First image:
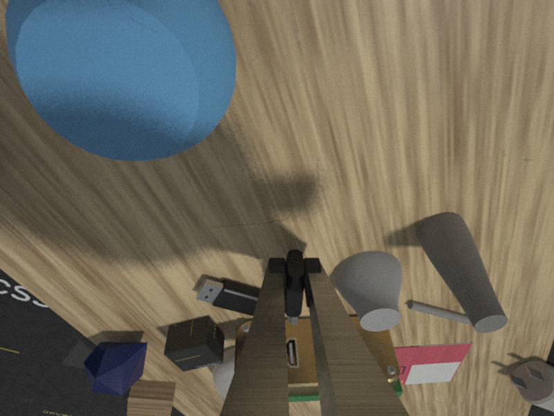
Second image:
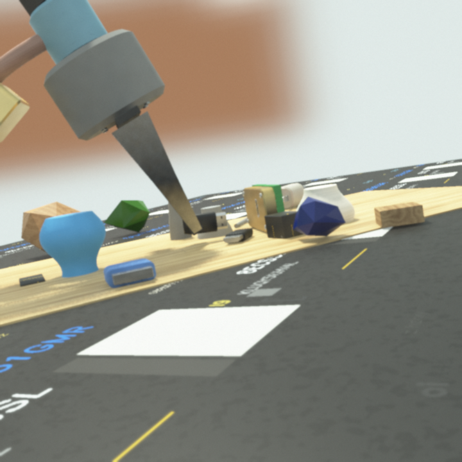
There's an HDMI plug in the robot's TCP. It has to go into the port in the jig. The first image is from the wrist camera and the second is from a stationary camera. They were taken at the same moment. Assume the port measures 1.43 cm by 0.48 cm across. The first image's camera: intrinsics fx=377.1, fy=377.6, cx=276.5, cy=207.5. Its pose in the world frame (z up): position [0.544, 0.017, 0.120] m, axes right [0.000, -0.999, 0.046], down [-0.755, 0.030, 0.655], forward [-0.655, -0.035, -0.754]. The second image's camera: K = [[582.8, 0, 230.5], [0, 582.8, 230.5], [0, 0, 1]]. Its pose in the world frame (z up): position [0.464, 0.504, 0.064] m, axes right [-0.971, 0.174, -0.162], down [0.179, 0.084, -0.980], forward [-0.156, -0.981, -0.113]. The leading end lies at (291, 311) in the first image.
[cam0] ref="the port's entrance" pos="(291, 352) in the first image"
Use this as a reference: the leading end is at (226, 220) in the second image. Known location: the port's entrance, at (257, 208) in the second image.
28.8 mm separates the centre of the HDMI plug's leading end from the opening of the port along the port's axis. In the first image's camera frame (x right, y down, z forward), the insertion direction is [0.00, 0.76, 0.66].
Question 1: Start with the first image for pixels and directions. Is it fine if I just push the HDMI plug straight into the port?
Not yet. Tilt the HDMI plug's back end 3° farther from the camera, pivoting on its leading end. Turn it 3° counterclockwise, as seen from its back end. Move the HDMI plug 1 mm right and 5 mm closer to the camera. Then push it straight in.
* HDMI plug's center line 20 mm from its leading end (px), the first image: (293, 287)
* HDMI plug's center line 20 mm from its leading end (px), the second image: (203, 223)
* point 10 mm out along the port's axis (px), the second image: (246, 210)
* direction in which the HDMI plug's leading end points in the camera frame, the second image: [0.98, -0.13, 0.15]
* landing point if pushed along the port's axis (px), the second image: (258, 214)
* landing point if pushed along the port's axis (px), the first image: (290, 342)
